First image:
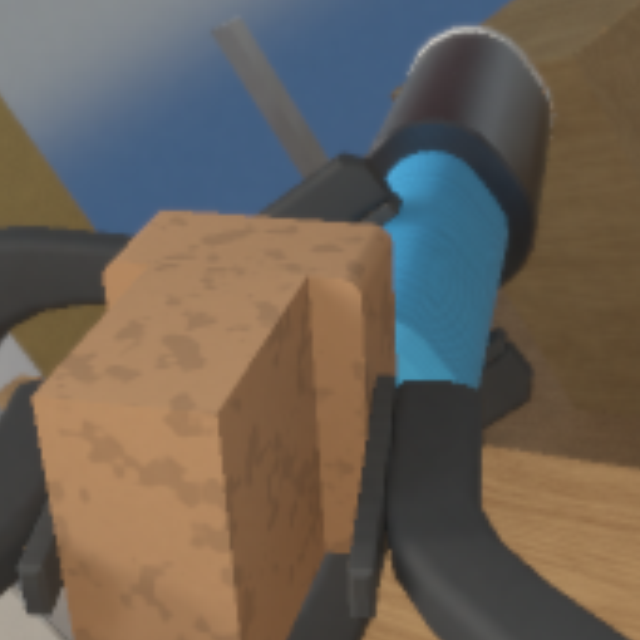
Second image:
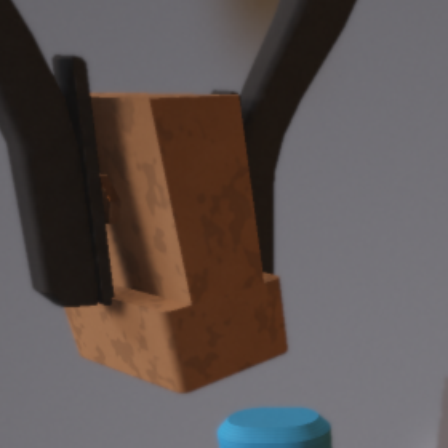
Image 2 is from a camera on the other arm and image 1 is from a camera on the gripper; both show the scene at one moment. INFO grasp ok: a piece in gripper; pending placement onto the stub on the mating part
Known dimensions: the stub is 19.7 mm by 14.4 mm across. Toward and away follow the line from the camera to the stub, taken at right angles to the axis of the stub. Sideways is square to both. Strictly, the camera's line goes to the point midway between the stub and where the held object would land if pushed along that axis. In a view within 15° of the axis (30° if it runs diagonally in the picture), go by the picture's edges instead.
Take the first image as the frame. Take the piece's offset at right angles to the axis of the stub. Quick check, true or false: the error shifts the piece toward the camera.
True
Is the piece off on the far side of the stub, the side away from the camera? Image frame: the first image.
No
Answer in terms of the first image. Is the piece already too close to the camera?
Yes
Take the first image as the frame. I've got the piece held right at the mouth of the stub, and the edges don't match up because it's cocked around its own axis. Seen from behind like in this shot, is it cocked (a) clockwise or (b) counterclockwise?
a
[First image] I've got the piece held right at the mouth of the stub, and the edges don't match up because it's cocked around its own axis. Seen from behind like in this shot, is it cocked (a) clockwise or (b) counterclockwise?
a
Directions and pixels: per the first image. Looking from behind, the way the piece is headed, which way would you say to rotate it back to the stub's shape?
Counterclockwise.
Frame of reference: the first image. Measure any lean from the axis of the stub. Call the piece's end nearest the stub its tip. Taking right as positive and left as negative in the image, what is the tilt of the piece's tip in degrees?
3°
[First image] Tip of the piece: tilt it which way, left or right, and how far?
3° to the left
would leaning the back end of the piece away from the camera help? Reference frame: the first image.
no
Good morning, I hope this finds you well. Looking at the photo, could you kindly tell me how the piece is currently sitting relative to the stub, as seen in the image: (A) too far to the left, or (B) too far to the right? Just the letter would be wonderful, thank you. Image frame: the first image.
A
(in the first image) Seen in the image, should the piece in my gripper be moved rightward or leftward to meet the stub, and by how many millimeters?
Rightward, 11.3 mm
